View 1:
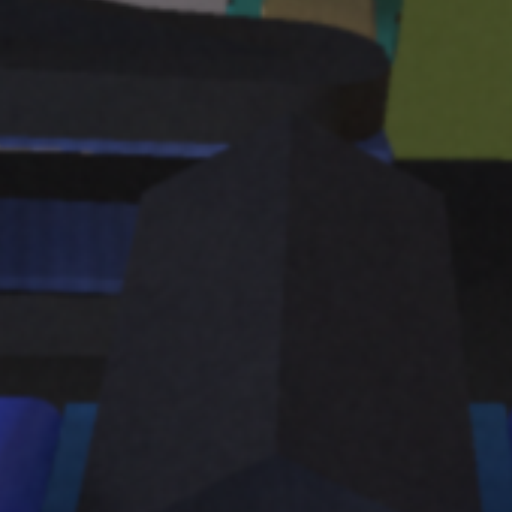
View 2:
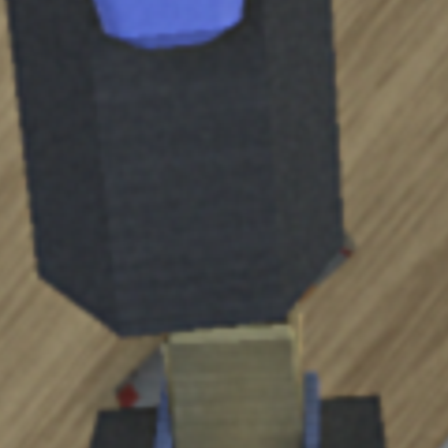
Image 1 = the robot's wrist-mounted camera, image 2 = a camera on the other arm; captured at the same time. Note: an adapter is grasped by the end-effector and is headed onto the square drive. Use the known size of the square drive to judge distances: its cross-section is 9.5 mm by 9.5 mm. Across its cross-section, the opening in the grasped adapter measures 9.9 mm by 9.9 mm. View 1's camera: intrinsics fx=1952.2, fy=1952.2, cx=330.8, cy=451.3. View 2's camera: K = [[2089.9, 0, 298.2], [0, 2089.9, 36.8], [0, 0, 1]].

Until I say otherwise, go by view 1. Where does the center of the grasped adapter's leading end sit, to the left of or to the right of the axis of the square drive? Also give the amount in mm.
Left, 1.0 mm

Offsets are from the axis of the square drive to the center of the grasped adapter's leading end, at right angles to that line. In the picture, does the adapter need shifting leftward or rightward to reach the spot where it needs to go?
It needs shifting rightward.

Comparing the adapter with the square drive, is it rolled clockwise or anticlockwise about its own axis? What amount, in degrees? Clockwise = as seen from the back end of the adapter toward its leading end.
Anticlockwise, 6°

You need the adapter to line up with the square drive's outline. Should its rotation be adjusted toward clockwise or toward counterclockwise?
It should be adjusted toward clockwise.

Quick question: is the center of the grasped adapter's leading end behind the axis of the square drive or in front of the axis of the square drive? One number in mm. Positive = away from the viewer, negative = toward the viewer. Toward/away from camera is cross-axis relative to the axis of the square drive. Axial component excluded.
-2.5

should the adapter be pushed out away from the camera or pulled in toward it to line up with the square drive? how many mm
pushed out away from the camera, 2.5 mm

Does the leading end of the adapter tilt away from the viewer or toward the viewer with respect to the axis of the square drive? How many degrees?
0°
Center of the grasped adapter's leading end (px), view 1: x=293, y=270
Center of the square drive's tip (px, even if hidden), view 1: x=308, y=282
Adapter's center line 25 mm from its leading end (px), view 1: x=285, y=476
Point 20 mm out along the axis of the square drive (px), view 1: x=305, y=436
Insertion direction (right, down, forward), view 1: [0.00, -0.51, 0.86]
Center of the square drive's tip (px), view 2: x=230, y=298
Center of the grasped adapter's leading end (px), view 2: x=192, y=264
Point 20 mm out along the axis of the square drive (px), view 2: x=211, y=39
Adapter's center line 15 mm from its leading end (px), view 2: x=175, y=68
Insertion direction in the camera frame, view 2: [0.05, 0.92, 0.39]
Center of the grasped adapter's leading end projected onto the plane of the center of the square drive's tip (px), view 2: x=195, y=308
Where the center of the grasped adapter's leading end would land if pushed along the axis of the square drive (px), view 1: x=294, y=246
